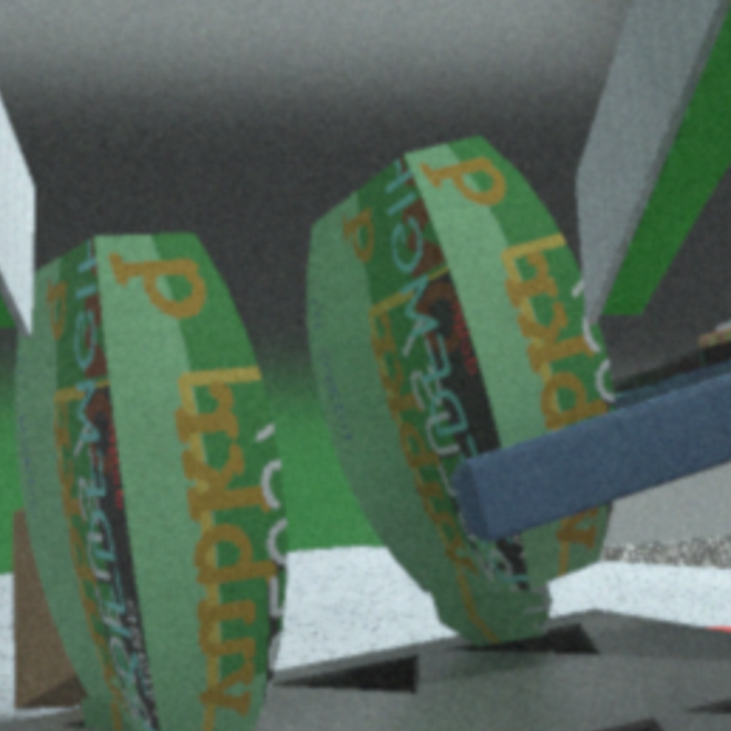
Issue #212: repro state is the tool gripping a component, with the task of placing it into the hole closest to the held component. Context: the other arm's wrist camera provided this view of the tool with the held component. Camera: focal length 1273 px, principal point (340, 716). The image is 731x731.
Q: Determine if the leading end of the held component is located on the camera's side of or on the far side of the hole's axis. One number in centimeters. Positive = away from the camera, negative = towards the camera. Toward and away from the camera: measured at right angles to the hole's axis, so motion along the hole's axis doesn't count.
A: -0.14
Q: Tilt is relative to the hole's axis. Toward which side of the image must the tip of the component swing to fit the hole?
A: Left
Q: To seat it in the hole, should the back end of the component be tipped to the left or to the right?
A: right
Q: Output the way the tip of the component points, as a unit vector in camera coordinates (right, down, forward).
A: [0.30, 0.93, 0.20]
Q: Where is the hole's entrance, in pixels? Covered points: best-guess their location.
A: (539, 641)
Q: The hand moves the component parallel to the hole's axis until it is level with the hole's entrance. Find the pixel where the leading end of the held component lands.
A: (522, 645)
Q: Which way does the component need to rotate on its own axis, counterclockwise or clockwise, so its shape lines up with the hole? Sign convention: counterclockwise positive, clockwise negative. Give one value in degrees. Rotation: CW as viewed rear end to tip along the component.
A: 2
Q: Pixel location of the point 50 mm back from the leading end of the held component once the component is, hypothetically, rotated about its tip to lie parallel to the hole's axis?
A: (497, 256)
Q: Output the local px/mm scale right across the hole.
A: 7.2
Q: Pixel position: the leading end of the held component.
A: (521, 633)
